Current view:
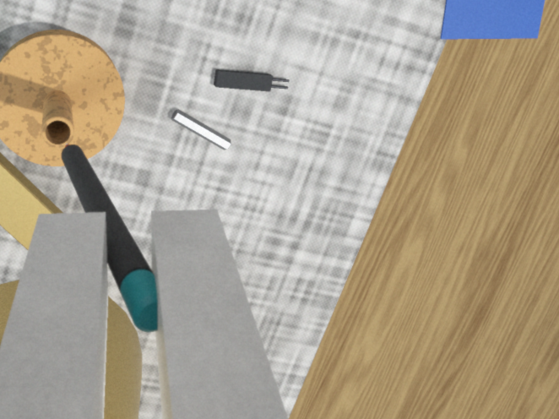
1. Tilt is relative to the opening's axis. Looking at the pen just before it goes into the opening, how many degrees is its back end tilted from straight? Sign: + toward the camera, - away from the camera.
+2°
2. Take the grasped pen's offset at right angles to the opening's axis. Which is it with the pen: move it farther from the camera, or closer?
Move it closer to the camera, 1 mm.
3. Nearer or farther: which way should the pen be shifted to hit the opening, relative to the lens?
Nearer
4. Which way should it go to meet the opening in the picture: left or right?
Left
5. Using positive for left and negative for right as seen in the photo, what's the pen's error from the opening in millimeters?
-3 mm
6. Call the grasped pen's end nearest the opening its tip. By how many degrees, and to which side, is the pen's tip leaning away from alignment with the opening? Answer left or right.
7 degrees, left
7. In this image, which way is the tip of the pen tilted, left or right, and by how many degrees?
Left, 7 degrees
